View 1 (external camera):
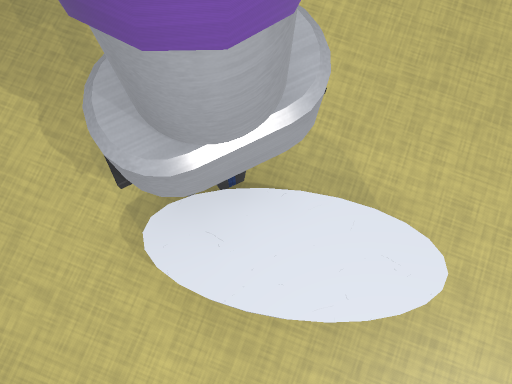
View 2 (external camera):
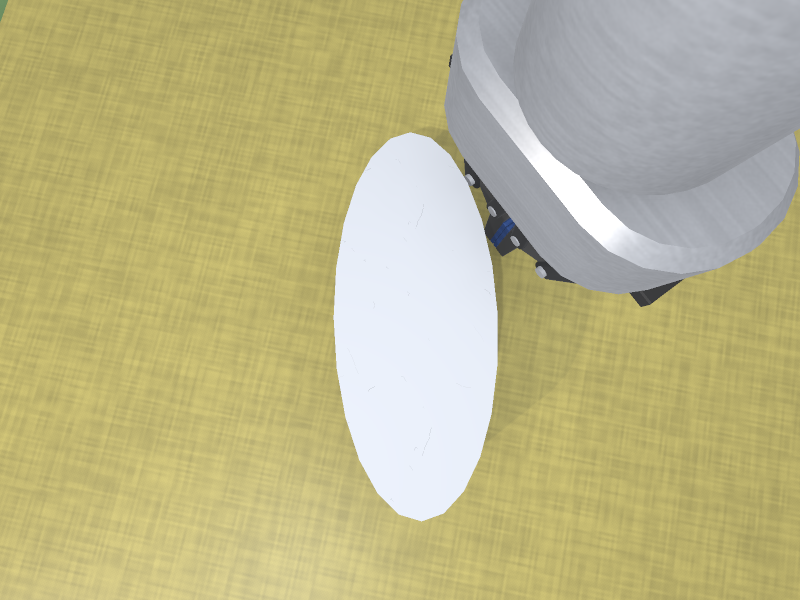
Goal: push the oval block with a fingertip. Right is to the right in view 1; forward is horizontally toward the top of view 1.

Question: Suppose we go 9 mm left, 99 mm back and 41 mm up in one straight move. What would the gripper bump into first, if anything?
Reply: The oval block
